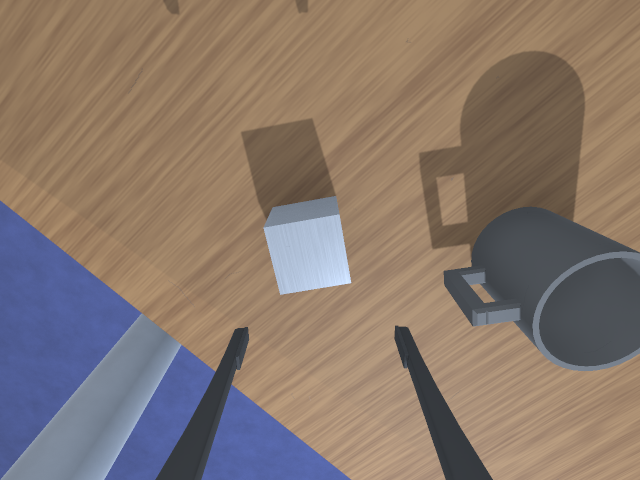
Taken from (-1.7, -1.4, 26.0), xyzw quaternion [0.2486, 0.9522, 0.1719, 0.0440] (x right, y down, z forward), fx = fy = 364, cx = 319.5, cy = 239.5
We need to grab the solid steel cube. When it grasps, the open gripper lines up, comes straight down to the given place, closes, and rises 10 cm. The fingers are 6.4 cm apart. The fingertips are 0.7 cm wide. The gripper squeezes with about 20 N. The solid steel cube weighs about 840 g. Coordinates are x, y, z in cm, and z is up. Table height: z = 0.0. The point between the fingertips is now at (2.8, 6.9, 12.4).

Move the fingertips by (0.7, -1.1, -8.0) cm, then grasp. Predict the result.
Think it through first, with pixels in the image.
Open fingertips: (252, 250) and (352, 249)
Their height above the table: 4.4 cm
Way in: clear.
The fingers overlap it by 0.3 cm from their tips.
Width at the pads: 4.9 cm
Once gripped, the pads press on it about 10° from head-on.
Weight: about 840 g
Center of mass: (309, 242), 0.3 cm horizontally from the middle of where it's gripped
The pads can hold that.
Answer: It's held firmly, and lifts cleanly.
